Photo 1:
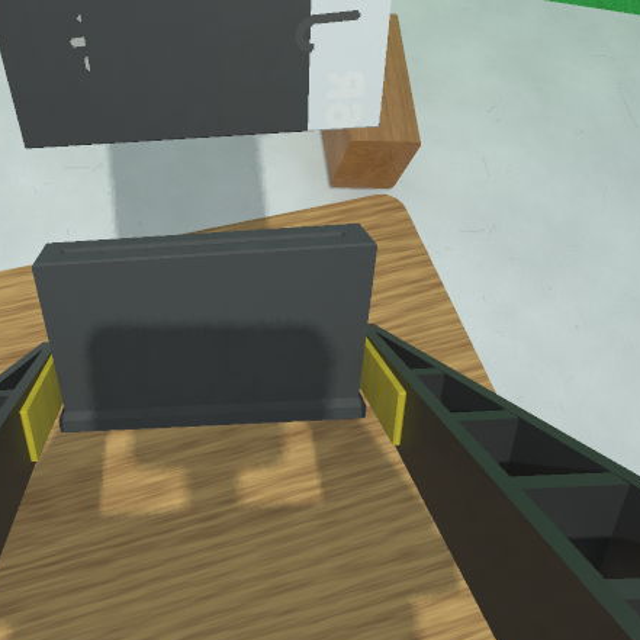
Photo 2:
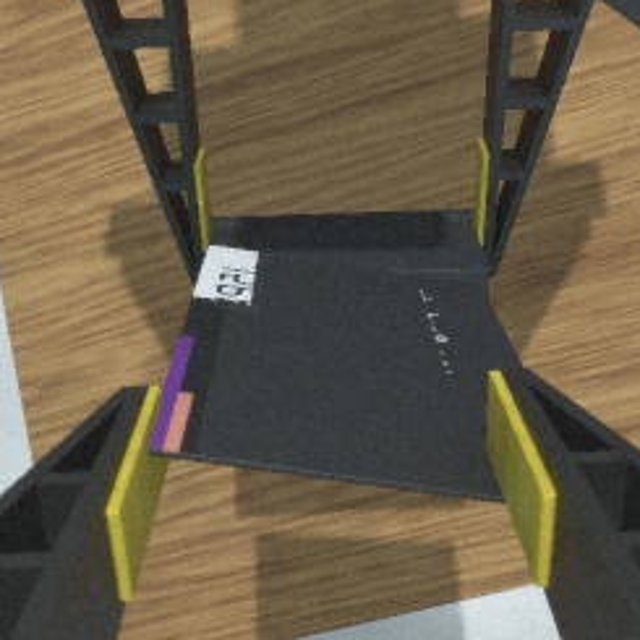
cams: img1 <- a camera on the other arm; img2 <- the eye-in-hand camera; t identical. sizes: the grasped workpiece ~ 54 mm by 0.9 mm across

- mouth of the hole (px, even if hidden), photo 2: (341, 297)

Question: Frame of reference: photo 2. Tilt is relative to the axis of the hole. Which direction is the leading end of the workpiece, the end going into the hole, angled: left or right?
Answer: left

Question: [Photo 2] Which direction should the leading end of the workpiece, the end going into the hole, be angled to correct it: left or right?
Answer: right
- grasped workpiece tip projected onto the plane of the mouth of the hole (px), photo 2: (344, 231)
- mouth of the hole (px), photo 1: (201, 242)
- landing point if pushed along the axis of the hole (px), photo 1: (198, 274)

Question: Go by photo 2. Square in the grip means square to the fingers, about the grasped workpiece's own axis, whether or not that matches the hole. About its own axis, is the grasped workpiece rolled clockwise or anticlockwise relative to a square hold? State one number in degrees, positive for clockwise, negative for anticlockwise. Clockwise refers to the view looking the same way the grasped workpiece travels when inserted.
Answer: 12
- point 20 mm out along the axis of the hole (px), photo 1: (195, 135)
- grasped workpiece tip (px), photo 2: (345, 266)

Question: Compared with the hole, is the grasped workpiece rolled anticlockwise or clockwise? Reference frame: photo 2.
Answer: clockwise

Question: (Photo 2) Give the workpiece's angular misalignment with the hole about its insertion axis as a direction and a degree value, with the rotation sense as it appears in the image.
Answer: clockwise 11 deg

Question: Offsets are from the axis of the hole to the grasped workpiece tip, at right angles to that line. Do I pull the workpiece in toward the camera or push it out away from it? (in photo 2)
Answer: Push it out away from the camera, 15.2 mm.

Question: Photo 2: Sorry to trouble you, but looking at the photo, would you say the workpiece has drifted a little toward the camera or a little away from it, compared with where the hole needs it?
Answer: toward
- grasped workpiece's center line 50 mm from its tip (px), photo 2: (357, 364)
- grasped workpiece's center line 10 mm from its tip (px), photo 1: (183, 64)

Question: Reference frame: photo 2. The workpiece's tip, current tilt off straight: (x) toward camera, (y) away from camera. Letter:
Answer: y

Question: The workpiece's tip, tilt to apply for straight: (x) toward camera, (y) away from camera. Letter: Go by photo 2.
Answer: x
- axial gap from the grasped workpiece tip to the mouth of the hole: 22.2 mm
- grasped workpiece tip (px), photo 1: (189, 138)
